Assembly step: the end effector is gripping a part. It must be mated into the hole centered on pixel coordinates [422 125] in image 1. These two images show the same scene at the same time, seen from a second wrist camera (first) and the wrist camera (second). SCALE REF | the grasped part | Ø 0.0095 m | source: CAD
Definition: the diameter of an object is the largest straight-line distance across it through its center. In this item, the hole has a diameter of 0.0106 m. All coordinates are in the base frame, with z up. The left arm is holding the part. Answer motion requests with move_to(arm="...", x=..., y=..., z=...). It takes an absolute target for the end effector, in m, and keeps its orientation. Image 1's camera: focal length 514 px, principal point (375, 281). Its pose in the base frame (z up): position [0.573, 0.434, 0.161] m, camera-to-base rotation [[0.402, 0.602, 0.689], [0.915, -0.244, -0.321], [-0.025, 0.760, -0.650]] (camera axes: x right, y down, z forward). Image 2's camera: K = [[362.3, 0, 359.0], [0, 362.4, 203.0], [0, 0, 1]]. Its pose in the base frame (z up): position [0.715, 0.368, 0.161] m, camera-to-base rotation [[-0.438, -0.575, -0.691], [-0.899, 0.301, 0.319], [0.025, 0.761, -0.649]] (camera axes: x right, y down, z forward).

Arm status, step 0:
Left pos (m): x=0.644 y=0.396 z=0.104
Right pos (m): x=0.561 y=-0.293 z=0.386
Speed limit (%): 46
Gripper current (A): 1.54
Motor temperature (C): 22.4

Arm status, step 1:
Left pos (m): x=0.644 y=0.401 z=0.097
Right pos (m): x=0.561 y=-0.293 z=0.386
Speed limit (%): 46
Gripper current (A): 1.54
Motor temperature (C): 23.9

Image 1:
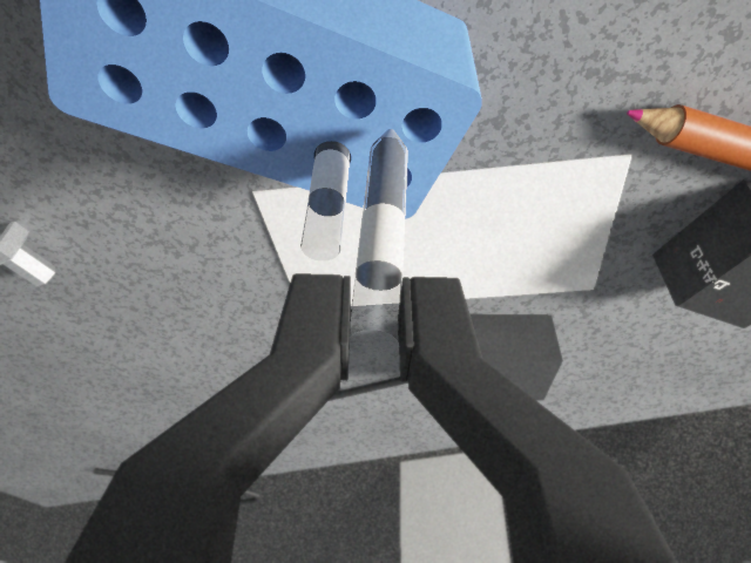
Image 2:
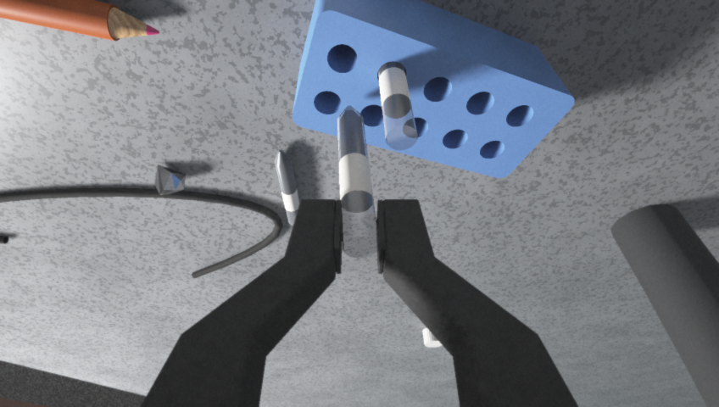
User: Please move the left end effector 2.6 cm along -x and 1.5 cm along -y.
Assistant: move_to(arm="left", x=0.618, y=0.386, z=0.097)
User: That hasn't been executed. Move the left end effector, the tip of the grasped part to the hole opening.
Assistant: move_to(arm="left", x=0.648, y=0.409, z=0.093)
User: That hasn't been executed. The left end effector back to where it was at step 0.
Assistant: move_to(arm="left", x=0.644, y=0.396, z=0.104)
